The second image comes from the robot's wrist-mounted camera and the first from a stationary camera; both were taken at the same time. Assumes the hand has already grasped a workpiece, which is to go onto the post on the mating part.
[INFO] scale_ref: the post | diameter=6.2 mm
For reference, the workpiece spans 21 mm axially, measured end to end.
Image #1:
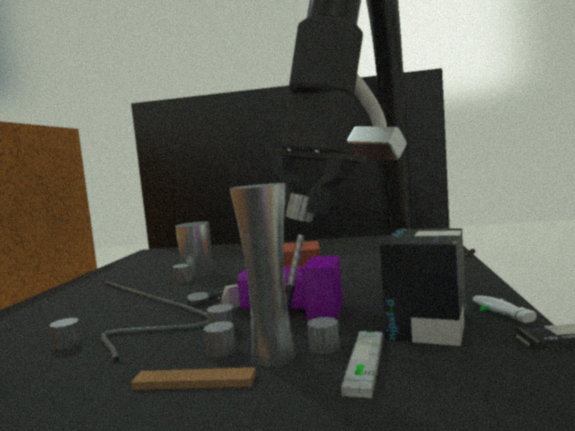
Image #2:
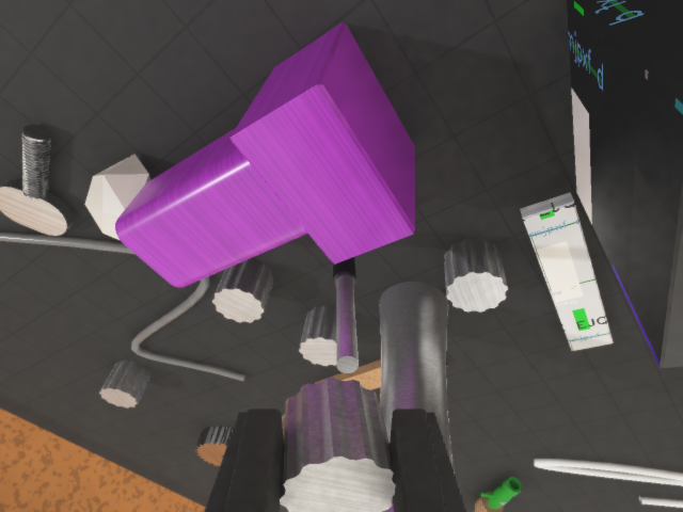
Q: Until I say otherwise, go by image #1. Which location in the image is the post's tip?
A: (301, 235)
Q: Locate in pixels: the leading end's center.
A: (298, 218)
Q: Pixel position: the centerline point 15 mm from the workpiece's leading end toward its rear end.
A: (302, 202)
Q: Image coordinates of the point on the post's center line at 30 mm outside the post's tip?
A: (308, 203)
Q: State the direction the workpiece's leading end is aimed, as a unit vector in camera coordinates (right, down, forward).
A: [-0.23, 0.97, 0.10]
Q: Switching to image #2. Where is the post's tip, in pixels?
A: (347, 364)
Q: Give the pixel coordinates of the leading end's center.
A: (332, 414)
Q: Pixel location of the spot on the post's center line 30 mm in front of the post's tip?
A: (350, 456)
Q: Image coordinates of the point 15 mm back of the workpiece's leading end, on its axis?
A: (337, 467)
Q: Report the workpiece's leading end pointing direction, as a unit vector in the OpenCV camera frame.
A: [-0.09, -0.49, 0.87]
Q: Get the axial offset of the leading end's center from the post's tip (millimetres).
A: 14
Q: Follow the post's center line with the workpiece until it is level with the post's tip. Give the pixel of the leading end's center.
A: (332, 375)
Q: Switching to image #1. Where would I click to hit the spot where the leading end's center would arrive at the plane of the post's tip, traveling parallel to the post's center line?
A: (295, 233)
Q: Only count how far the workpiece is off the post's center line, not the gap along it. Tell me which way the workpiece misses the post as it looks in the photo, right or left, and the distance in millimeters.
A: Left, 6 millimeters
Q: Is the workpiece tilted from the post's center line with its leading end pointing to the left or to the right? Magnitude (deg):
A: 1.3° left
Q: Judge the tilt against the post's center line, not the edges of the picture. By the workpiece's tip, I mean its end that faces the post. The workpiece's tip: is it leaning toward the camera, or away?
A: away
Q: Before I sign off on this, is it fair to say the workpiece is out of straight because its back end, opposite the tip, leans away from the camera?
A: No
